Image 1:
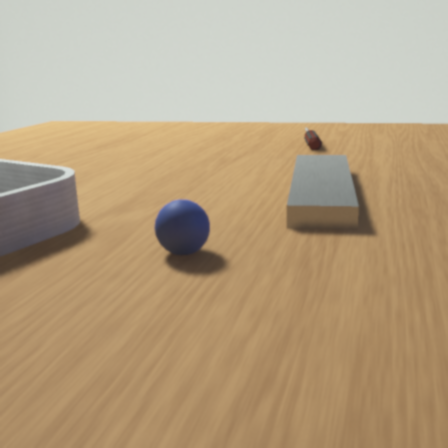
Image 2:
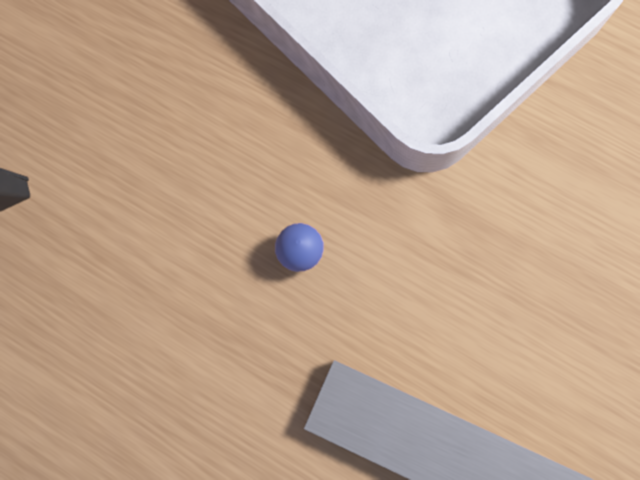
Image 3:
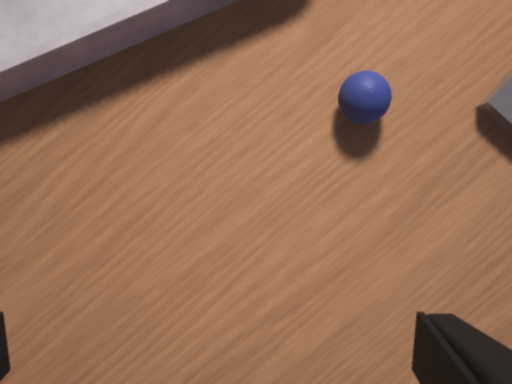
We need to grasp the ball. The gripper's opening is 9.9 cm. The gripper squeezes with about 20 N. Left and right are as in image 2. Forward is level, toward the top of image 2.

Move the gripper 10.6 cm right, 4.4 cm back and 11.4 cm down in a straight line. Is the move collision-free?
Yes.
